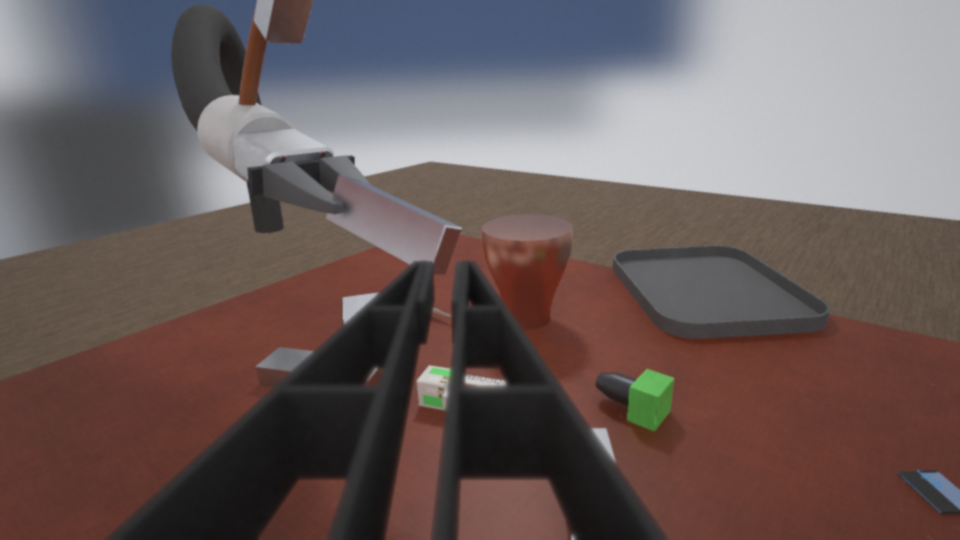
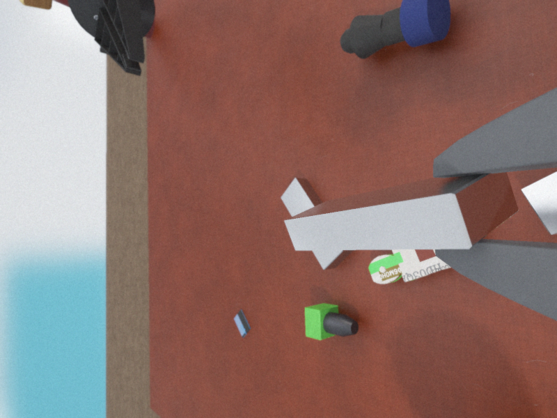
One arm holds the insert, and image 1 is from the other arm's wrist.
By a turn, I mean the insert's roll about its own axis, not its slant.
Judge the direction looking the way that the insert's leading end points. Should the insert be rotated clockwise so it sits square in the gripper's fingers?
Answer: Yes
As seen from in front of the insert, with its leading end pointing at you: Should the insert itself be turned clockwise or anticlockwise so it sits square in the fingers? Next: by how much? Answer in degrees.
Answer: Anticlockwise, 19.6 degrees
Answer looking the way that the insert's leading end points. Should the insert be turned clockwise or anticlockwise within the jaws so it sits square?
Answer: Clockwise
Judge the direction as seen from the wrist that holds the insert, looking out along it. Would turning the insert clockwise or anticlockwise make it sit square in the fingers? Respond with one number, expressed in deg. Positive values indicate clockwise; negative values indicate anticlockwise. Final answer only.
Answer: 19.6
